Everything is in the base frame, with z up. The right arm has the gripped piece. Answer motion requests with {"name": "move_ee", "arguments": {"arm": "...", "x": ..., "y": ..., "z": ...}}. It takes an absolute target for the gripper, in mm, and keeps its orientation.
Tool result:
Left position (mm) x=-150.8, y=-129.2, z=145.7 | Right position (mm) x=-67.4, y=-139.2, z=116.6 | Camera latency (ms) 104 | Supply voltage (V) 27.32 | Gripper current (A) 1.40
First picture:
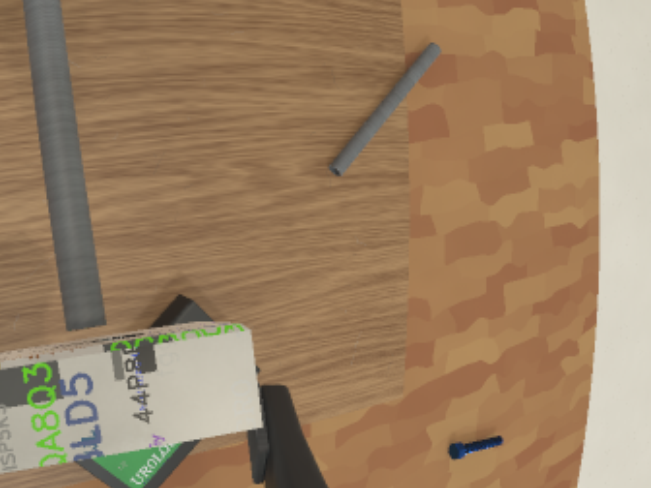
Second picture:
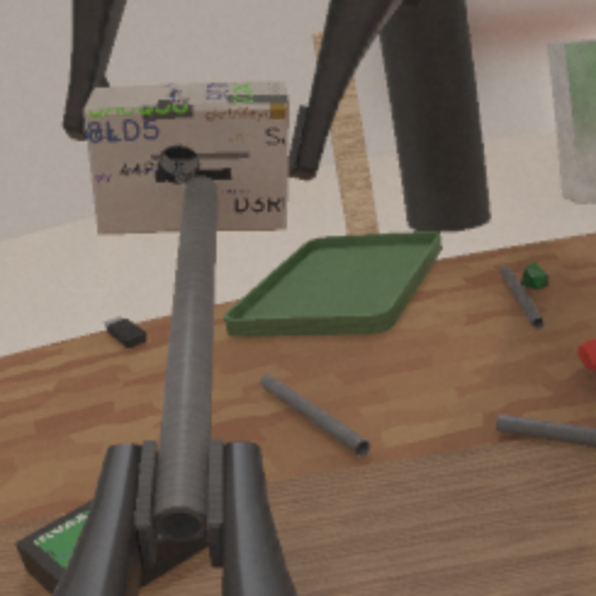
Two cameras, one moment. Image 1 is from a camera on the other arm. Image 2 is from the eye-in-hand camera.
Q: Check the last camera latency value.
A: 104 ms
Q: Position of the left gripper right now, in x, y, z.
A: x=-150.8, y=-129.2, z=145.7
